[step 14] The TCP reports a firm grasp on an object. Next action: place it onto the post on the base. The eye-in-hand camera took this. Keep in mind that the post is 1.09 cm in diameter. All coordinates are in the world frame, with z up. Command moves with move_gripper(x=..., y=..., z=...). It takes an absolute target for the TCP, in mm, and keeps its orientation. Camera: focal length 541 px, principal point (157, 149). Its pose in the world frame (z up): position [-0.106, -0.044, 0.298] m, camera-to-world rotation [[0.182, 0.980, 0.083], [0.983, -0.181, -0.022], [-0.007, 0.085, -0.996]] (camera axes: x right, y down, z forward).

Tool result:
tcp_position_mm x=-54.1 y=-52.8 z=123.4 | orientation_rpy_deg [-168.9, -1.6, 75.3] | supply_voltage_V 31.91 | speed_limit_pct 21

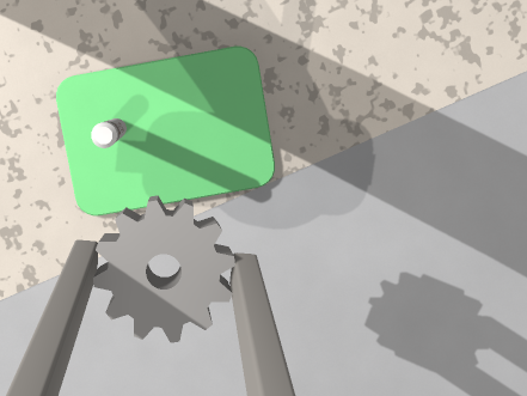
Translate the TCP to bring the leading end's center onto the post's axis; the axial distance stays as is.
move_gripper(x=-98.3, y=-70.4, z=123.4)
